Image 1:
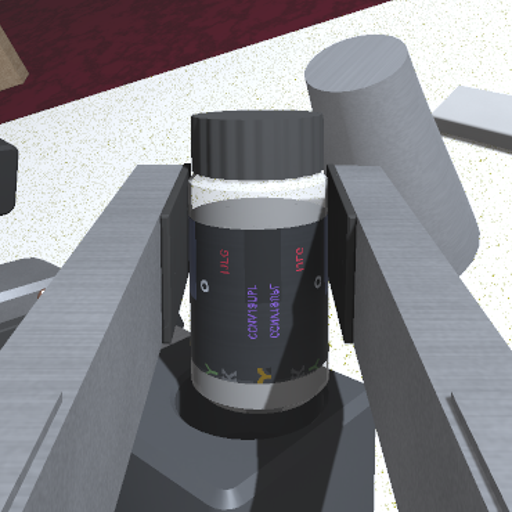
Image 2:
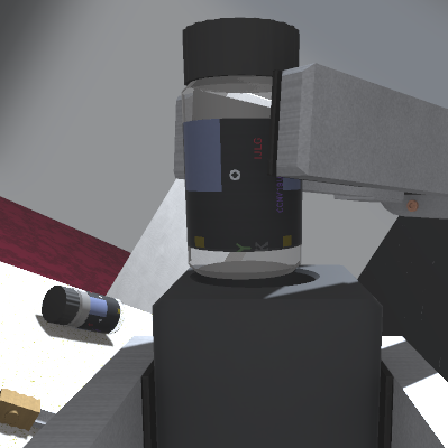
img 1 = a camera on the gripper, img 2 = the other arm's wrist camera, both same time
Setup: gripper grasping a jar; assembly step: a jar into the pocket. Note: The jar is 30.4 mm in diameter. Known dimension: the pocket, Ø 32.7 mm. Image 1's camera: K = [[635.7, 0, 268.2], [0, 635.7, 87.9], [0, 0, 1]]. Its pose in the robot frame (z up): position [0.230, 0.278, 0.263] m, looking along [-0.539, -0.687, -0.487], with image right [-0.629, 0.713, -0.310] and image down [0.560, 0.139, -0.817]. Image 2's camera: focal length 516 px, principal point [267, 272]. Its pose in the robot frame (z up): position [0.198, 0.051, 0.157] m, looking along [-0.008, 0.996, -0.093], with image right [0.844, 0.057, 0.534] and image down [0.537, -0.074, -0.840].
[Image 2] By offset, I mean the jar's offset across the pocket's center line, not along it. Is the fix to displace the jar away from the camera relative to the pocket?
No
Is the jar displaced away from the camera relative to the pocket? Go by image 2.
Yes
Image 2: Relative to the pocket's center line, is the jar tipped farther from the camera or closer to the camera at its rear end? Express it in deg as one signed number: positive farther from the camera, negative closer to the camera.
-2
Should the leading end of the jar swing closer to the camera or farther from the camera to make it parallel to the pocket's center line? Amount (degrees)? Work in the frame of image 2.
closer, 2°
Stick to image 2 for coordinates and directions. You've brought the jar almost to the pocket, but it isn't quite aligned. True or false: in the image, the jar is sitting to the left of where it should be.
True
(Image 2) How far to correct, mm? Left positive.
-3 mm
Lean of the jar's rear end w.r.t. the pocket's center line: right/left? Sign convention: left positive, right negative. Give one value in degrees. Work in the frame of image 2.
1
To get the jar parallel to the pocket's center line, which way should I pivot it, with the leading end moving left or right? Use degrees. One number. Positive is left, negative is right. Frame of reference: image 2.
1
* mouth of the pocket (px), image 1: [249, 391]
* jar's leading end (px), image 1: [260, 381]
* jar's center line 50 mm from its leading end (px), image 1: [257, 157]
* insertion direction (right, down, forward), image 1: [-0.01, 1.00, 0.07]
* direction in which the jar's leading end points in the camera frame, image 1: [0.01, 1.00, 0.04]
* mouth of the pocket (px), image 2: [254, 275]
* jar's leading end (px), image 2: [245, 269]
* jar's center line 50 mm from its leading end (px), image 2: [241, 74]
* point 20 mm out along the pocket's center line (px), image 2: [254, 200]
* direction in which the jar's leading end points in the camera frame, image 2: [0.01, 0.98, 0.20]
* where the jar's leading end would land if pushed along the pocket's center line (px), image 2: [245, 274]
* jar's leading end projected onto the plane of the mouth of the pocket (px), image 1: [260, 387]
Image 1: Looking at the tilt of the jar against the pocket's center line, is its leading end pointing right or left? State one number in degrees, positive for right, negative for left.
1
